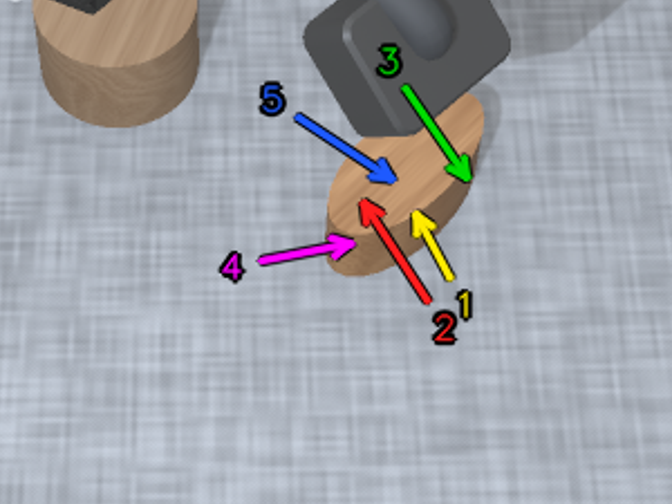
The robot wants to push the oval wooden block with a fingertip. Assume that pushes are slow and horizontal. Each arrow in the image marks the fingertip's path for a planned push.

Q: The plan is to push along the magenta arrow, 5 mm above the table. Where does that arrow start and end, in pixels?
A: From [261, 260] to [350, 243]

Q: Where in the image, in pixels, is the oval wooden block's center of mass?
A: [403, 183]

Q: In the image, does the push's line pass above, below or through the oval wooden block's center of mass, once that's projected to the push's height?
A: Below it

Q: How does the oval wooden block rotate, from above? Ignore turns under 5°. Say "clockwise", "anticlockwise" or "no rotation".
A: anticlockwise
